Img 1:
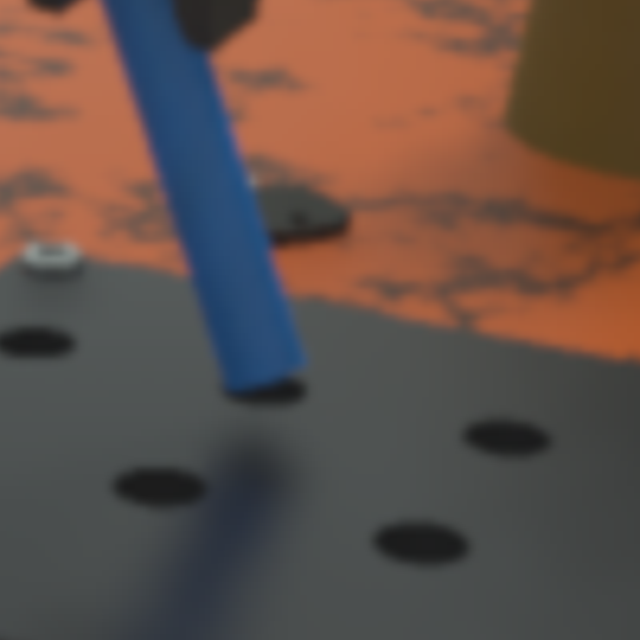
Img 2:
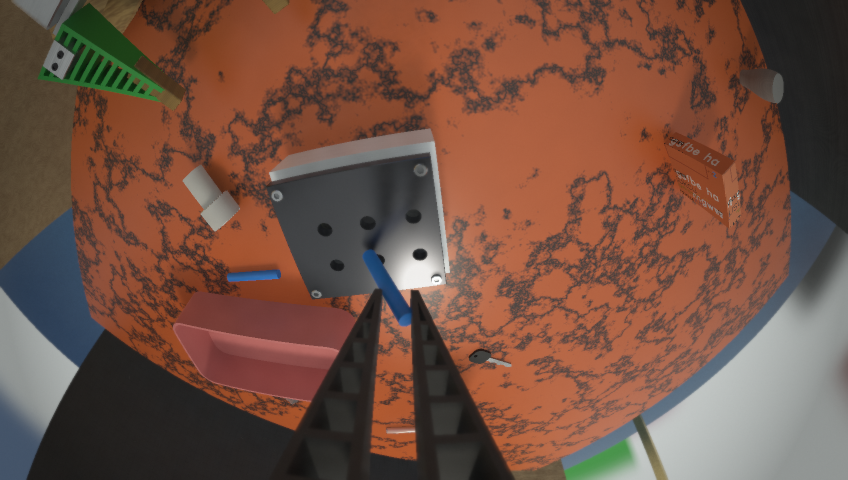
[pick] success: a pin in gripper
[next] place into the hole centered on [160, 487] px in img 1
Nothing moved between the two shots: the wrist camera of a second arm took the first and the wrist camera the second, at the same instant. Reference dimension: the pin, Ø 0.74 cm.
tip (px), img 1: [266, 375]
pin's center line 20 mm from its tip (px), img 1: [193, 149]
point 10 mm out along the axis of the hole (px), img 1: [161, 374]
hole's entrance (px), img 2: [367, 223]
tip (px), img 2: [369, 255]
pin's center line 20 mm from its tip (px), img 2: [382, 278]
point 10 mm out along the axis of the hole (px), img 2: [365, 233]
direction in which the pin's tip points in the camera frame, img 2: [-0.44, -0.49, 0.75]
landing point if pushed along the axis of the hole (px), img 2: [370, 251]
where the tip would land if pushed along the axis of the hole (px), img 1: [264, 421]

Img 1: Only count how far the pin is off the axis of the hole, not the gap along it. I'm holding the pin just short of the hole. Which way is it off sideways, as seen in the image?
Right.

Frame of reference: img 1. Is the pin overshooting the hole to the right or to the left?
right

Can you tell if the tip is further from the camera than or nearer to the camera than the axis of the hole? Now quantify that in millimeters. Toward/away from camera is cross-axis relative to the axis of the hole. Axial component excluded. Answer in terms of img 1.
14.4 mm further

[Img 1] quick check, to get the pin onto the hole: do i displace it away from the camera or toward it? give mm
toward the camera, 14.4 mm

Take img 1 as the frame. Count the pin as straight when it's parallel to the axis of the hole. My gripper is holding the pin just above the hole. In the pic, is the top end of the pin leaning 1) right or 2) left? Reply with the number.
2

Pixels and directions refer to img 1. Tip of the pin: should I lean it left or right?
Left.

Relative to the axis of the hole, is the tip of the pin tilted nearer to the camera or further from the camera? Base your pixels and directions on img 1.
nearer

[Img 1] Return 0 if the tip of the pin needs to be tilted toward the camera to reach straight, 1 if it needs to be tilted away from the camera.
1
